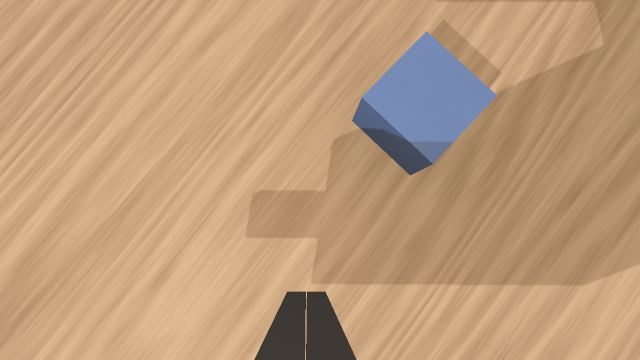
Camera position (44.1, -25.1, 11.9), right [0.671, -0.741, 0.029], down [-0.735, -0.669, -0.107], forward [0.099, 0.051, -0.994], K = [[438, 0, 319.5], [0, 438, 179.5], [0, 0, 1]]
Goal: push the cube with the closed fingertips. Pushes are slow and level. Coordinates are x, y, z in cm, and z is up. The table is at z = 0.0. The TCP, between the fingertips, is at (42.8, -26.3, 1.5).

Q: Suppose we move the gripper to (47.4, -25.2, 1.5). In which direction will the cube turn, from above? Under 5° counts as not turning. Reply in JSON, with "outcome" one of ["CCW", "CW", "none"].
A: {"outcome": "none"}
